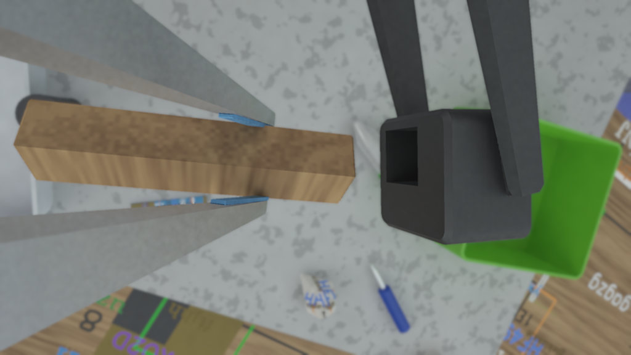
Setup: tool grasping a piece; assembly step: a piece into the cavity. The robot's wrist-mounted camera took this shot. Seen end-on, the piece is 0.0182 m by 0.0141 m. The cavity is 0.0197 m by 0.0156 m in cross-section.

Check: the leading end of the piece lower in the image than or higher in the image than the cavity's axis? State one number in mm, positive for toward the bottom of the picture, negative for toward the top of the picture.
3.7
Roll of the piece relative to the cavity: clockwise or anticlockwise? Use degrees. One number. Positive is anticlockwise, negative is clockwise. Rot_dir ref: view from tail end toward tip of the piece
30
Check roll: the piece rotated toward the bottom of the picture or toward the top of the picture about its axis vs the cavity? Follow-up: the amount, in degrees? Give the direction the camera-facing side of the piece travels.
30 degrees up
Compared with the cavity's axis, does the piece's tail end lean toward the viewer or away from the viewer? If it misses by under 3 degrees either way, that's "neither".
Away
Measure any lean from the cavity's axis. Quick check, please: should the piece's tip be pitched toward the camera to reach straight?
No
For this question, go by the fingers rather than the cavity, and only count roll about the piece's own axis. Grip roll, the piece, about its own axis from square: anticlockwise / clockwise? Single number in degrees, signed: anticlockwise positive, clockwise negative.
30
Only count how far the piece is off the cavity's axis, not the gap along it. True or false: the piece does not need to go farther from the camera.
True
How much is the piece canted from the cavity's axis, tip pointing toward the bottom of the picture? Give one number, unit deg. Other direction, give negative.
7
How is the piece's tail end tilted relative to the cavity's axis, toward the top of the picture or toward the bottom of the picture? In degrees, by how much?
7 degrees up
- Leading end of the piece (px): (346, 170)
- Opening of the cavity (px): (400, 156)
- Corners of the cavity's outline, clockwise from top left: (385, 130), (417, 126), (418, 186), (386, 182)
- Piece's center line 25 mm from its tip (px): (265, 163)
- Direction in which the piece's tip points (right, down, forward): [0.97, 0.09, 0.21]
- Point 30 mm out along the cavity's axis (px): (297, 159)
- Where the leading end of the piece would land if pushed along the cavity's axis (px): (379, 169)
